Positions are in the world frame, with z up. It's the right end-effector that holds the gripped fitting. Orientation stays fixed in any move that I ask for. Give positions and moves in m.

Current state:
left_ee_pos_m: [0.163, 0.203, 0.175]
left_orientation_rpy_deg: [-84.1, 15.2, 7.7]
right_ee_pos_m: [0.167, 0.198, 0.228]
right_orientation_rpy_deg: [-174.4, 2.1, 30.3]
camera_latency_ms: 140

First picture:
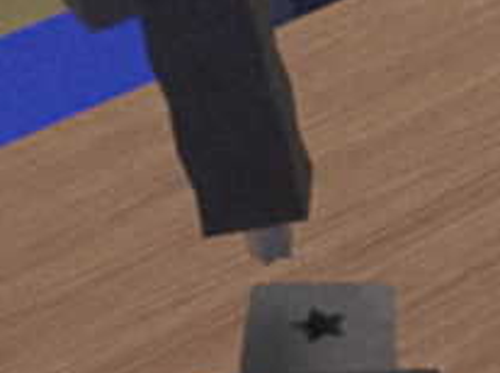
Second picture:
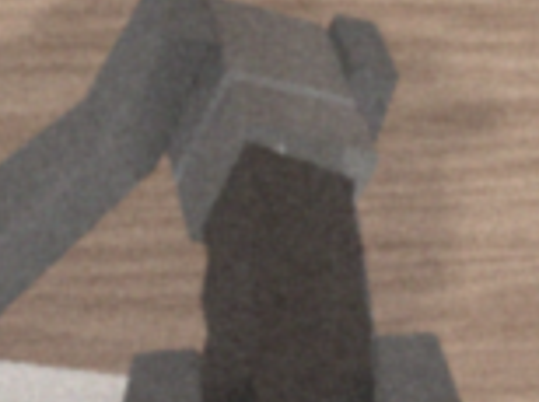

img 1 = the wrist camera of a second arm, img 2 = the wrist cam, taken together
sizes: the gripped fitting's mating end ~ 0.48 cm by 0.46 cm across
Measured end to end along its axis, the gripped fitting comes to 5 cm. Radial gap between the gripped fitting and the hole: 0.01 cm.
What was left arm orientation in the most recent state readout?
[-84.1, 15.2, 7.7]
